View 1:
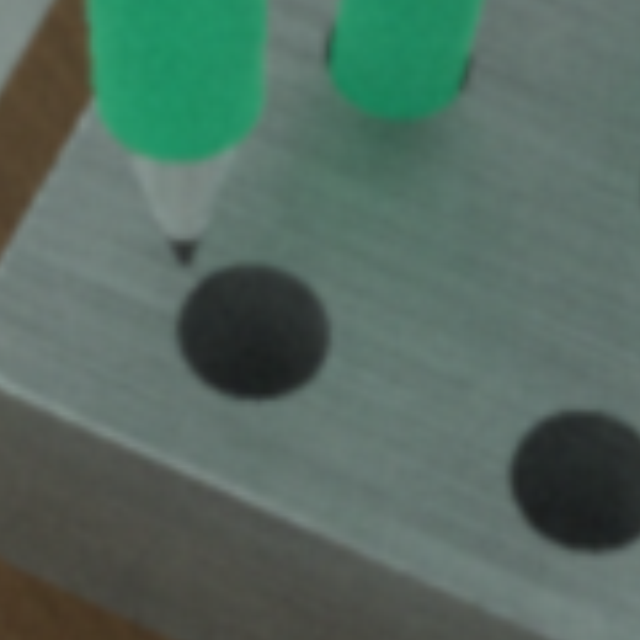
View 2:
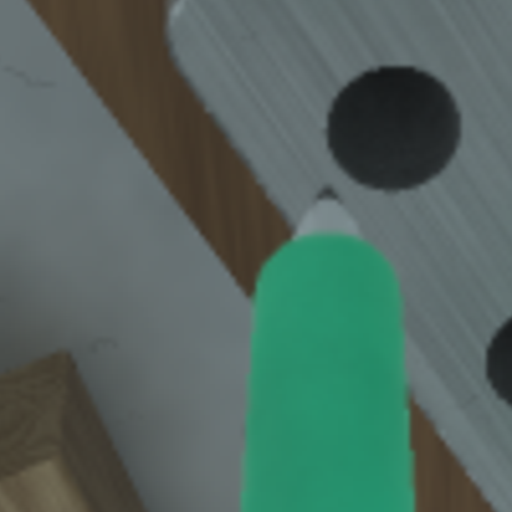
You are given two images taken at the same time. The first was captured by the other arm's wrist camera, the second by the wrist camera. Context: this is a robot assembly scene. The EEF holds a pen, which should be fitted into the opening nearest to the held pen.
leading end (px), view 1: (184, 259)
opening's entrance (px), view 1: (253, 331)
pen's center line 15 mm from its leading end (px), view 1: (181, 140)
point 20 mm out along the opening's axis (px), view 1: (275, 197)
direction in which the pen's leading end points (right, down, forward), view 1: [0.02, 0.44, 0.90]
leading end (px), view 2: (327, 192)
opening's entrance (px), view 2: (393, 129)
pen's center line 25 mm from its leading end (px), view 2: (327, 326)
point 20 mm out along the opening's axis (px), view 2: (409, 236)
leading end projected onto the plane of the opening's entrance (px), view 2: (321, 115)
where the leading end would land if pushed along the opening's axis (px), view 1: (173, 355)
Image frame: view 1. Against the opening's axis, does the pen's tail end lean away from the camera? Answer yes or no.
yes
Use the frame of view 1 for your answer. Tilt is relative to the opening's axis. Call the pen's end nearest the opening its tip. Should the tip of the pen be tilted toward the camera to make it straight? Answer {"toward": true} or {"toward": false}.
{"toward": false}
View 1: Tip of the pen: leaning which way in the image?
Right
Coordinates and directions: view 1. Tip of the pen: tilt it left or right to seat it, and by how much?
Left by 4°
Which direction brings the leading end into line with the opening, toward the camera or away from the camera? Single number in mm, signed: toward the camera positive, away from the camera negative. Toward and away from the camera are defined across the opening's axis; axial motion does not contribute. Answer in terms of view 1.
-2.9
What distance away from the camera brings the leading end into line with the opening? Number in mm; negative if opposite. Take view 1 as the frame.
2.9
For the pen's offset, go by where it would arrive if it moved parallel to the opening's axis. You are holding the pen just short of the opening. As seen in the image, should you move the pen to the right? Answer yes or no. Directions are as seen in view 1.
Yes
